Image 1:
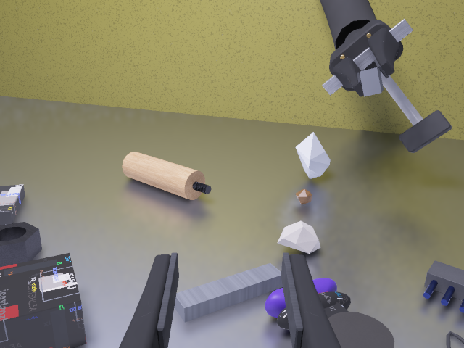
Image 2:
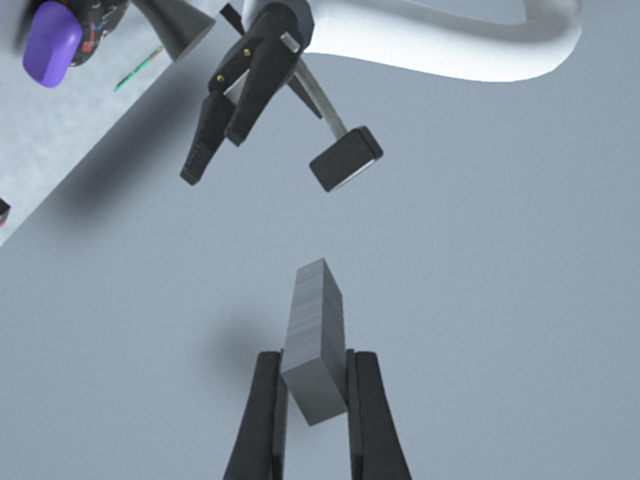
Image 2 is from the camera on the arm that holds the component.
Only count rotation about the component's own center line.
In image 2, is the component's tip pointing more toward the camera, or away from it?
away
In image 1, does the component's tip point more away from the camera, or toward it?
toward
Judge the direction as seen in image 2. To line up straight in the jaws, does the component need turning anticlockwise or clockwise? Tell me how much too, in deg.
clockwise, 25°
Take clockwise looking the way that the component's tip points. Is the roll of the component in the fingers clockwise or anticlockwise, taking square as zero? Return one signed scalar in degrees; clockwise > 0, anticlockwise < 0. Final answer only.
-25
